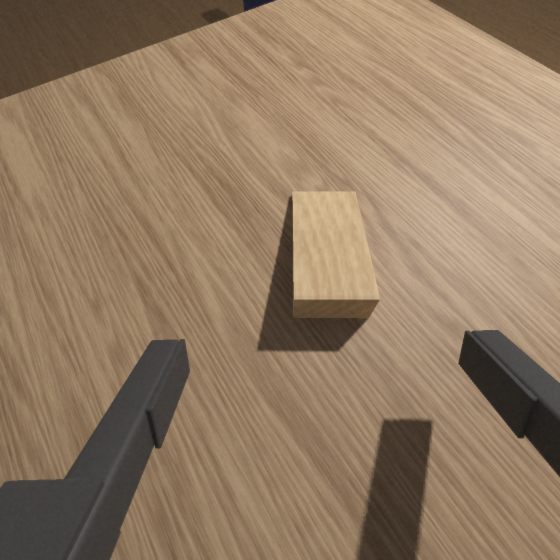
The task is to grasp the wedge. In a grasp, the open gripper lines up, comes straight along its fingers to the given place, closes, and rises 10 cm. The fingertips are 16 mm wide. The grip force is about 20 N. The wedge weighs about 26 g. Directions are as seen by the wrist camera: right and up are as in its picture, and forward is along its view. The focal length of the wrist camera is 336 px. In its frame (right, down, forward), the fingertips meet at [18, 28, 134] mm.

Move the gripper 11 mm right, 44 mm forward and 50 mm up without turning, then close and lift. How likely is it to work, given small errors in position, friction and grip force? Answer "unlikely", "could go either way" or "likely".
likely
